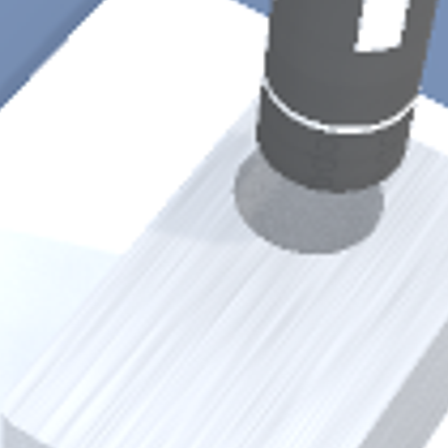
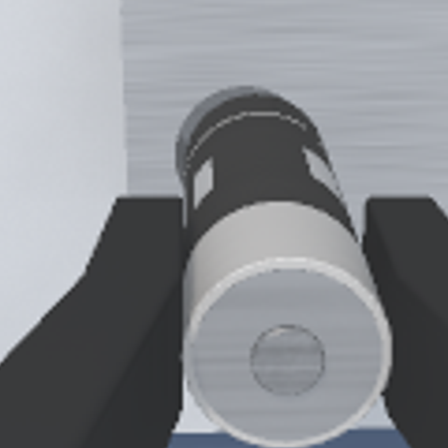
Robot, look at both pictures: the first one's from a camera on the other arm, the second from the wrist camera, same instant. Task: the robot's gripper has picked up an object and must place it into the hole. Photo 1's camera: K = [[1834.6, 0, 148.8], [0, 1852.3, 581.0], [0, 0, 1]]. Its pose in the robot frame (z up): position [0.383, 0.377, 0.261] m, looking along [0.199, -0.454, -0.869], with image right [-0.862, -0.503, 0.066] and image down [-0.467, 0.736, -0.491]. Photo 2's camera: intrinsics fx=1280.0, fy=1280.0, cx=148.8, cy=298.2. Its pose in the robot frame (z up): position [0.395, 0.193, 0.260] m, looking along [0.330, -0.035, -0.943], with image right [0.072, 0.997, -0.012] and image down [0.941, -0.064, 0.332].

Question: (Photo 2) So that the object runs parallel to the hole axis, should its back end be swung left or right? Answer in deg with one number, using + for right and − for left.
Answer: 1.0
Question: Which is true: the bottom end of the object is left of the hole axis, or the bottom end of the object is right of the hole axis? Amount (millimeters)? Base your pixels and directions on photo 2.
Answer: right, 0.8 mm
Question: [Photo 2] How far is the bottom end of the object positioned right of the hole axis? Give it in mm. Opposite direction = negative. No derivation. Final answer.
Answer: 0.8
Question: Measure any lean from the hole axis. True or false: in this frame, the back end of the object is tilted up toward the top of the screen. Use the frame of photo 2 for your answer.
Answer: False
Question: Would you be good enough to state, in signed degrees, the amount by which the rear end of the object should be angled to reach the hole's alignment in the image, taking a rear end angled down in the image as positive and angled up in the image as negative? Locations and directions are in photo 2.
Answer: -2.7°
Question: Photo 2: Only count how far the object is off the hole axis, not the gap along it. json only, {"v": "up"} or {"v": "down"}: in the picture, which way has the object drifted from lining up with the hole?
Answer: {"v": "up"}
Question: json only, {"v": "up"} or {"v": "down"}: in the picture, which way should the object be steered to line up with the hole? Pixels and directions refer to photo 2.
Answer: {"v": "down"}
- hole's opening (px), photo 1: (308,194)
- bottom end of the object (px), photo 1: (331,138)
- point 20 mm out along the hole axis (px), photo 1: (329,95)
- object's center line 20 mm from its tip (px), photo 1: (349,24)
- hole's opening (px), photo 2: (243,154)
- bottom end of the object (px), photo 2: (254,162)
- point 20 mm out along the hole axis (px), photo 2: (251,185)
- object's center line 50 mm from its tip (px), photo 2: (274,284)
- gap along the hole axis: 13.6 mm
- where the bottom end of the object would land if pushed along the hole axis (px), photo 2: (249,142)
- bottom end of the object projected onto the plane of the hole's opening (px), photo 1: (317,204)
